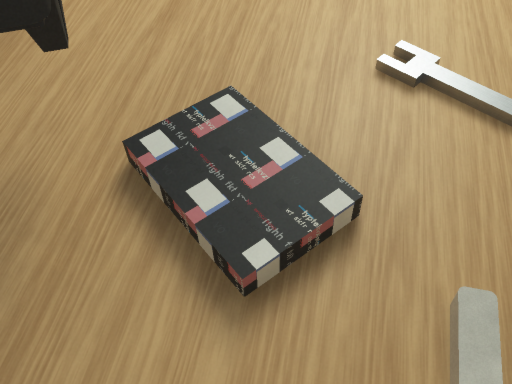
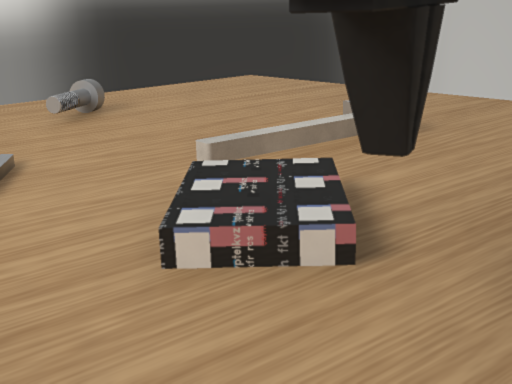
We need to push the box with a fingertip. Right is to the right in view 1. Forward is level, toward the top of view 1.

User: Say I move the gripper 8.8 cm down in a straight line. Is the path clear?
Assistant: No
